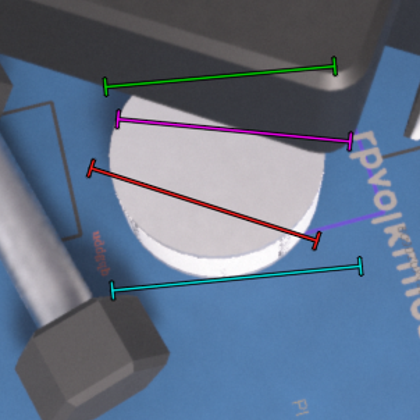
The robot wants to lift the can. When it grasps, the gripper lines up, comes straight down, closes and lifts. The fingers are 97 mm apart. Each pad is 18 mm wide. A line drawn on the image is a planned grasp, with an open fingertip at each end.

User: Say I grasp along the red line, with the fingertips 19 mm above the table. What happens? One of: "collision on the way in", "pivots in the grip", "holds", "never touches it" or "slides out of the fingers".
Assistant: holds
